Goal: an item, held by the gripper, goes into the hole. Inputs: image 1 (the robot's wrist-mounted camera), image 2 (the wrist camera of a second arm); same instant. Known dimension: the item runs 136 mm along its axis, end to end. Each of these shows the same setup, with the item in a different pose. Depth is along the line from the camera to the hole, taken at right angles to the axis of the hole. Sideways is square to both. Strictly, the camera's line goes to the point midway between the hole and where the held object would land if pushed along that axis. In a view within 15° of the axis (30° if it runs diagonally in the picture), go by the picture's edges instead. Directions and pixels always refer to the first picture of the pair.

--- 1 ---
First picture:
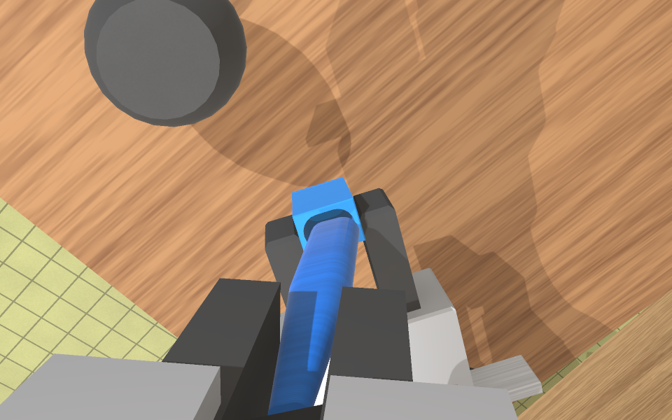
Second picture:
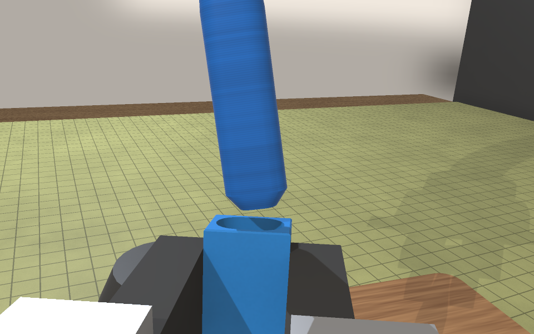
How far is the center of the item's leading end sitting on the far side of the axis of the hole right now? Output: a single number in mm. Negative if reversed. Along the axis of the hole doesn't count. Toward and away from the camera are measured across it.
-0.2

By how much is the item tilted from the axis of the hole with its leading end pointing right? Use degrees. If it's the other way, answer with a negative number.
9

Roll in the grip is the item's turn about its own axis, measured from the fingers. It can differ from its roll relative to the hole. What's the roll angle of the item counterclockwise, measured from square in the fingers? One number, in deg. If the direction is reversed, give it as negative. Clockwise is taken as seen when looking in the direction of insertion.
18

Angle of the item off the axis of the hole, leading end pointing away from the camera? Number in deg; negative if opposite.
0
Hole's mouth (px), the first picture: [329, 228]
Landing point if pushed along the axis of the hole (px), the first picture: [334, 226]
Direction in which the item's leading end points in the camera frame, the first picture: [0.08, -0.28, 0.96]
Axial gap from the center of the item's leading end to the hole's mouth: 4.4 mm

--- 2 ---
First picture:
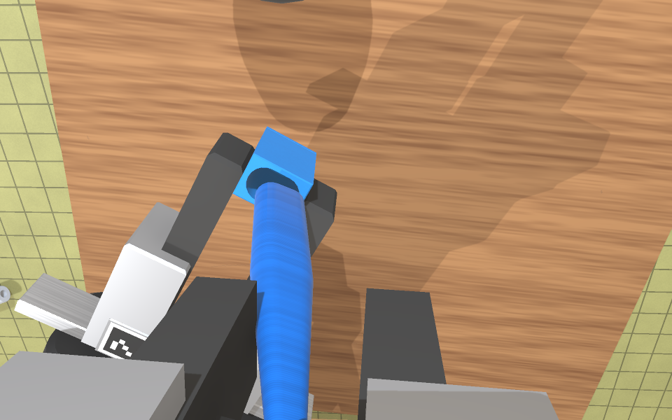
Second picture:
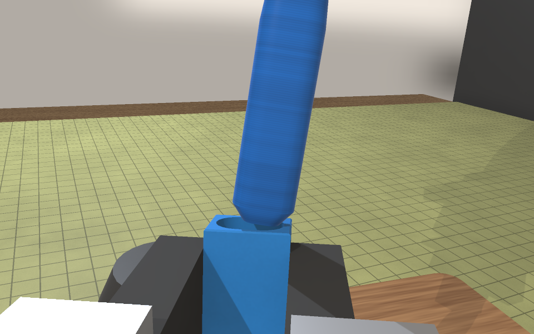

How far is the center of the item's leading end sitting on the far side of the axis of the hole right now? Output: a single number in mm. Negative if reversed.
0.9

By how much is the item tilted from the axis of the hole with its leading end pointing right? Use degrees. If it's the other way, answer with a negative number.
-7

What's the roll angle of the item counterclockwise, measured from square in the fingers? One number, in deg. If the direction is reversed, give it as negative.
-25

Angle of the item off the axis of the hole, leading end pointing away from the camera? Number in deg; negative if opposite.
-3
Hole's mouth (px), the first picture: [272, 189]
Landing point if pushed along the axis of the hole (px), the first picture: [279, 194]
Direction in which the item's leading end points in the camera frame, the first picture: [-0.10, -0.44, 0.89]
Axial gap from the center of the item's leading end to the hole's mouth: 0.8 mm

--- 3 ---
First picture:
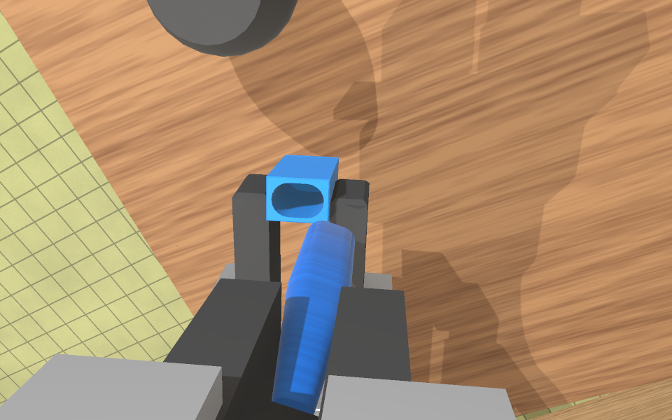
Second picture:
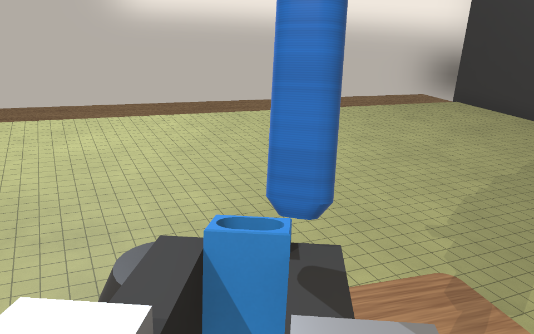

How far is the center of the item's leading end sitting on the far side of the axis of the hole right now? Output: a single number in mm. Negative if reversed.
4.9

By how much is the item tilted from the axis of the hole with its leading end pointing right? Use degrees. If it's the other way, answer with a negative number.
-1

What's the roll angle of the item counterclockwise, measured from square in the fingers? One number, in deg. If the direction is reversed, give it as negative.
-16

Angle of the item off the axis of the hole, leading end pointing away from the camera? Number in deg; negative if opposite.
2
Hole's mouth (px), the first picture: [297, 200]
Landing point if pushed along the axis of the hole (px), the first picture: [332, 230]
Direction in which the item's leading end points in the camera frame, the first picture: [0.06, -0.26, 0.97]
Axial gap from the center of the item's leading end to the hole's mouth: 4.9 mm
